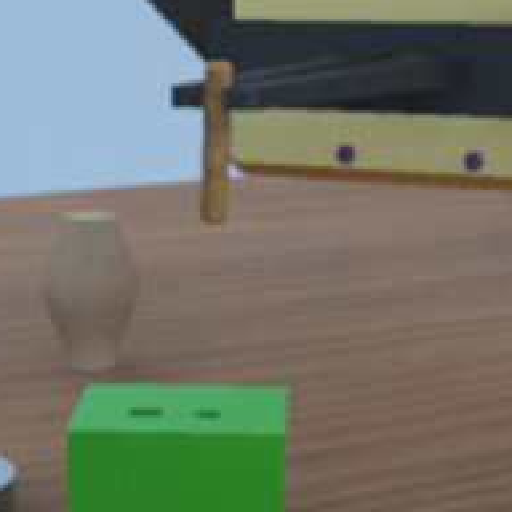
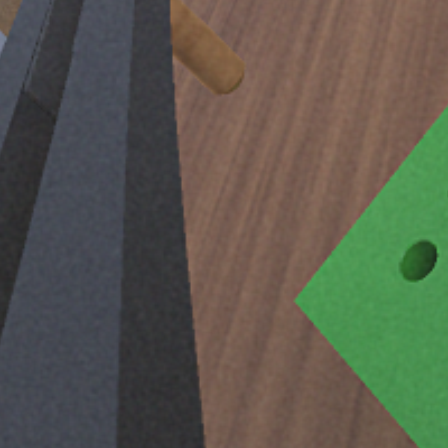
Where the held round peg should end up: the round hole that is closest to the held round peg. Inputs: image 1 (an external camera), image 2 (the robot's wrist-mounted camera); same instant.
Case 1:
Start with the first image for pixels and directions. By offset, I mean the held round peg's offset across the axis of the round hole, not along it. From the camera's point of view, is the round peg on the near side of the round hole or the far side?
The far side.
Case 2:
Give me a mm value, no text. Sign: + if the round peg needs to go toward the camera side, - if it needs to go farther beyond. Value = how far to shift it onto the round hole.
1.2
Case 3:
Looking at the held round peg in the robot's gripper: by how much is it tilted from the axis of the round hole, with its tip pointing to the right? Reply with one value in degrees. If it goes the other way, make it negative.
-1
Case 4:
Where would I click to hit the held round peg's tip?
(213, 222)
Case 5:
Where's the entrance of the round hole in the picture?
(207, 414)
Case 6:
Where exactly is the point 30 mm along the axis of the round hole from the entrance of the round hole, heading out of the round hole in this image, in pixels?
(209, 272)
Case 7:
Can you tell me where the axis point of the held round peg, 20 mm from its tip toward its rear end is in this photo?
(216, 123)
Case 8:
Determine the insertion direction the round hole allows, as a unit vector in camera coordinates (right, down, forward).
[0.01, 0.95, 0.30]
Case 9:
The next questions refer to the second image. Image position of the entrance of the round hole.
(418, 259)
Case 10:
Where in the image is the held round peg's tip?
(233, 82)
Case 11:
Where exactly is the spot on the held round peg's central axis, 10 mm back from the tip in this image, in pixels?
(180, 31)
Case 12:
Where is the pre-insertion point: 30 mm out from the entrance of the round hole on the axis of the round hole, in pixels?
(282, 124)
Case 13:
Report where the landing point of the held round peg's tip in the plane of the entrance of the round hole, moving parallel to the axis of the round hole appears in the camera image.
(419, 267)
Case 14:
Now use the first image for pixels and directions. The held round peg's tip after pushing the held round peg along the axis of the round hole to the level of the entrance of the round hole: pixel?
(211, 412)
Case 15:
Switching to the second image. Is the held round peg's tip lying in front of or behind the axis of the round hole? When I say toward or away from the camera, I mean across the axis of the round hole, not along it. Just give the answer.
in front
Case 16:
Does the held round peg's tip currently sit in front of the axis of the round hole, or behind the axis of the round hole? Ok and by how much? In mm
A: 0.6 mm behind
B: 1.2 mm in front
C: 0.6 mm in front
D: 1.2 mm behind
B
